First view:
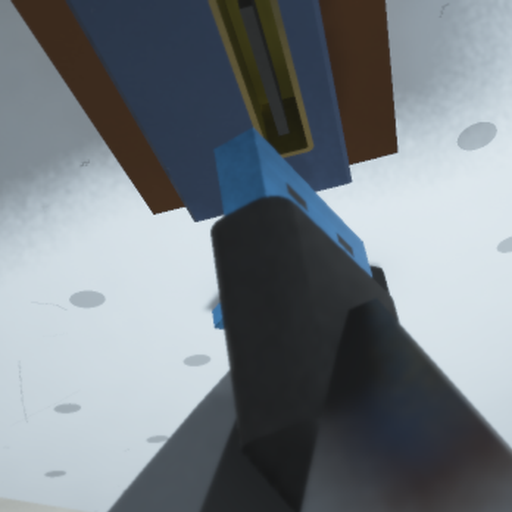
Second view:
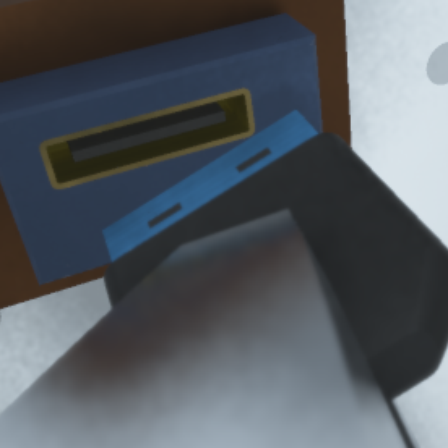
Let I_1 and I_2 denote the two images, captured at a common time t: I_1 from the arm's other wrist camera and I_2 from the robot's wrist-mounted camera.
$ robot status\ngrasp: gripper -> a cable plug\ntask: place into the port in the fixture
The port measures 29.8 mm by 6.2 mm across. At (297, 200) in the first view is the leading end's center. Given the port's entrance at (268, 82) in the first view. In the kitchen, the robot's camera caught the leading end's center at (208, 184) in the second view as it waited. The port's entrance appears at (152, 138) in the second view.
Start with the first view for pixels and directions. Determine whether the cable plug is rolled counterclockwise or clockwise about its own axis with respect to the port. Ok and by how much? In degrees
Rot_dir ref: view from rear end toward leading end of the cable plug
Counterclockwise, 19°
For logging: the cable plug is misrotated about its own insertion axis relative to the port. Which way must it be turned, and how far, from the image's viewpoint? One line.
clockwise 19 degrees
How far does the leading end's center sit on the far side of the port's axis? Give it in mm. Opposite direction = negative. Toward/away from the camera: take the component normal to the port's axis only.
3.1
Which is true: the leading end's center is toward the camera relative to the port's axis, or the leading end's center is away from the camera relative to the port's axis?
Away
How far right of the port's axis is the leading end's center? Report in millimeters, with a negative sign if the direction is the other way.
0.6
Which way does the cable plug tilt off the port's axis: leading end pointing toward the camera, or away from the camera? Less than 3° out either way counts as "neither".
neither
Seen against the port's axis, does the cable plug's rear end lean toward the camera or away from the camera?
Toward
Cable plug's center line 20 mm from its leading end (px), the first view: (326, 332)
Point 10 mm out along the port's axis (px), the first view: (279, 138)
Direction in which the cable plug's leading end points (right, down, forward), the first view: [-0.19, -0.88, 0.44]
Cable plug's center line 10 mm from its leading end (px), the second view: (230, 222)
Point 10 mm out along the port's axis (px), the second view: (170, 167)
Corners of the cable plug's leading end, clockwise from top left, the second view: (101, 229), (295, 108), (312, 141), (124, 257)
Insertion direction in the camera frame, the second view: [-0.36, -0.54, 0.76]
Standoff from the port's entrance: 17.9 mm
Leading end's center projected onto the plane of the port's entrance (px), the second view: (172, 130)
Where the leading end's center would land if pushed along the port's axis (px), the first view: (275, 98)
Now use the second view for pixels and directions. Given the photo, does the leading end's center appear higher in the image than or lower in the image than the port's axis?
Higher
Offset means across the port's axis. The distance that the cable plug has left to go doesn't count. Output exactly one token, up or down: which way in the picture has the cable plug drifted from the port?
up
